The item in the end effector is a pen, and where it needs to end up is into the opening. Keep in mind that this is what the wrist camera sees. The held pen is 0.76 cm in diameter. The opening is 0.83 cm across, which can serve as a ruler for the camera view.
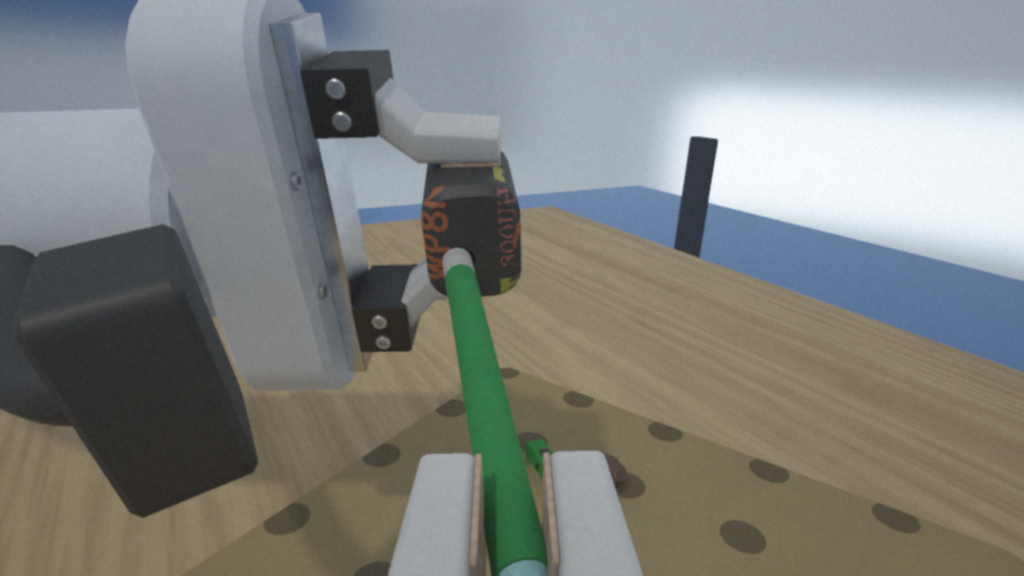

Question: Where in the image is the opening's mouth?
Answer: (460, 261)
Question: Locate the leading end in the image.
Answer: (456, 259)
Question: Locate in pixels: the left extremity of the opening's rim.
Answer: (444, 261)
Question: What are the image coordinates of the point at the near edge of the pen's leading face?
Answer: (456, 250)
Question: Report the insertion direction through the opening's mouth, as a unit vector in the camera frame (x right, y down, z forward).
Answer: [-0.09, -0.52, 0.85]
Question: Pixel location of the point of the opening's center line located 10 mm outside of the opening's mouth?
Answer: (460, 280)
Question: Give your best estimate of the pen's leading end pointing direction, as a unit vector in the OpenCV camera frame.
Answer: [-0.17, -0.47, 0.87]
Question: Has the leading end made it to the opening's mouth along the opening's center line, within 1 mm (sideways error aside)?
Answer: Yes
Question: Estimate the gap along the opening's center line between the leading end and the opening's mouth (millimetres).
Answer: 0.5
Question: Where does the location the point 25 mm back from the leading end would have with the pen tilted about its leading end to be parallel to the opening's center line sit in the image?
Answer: (456, 312)
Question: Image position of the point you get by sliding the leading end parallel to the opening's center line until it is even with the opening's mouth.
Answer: (456, 258)
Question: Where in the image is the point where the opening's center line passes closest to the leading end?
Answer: (460, 262)
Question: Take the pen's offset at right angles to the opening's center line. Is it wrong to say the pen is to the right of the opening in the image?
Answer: Yes
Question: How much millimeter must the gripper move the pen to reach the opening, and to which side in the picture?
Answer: 0.9 mm to the right
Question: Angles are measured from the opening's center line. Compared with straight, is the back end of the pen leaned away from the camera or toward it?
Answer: Toward the camera
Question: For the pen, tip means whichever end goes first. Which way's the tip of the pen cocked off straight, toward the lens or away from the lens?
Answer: Away
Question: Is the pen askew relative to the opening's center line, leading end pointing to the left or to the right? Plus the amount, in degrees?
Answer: 5° left
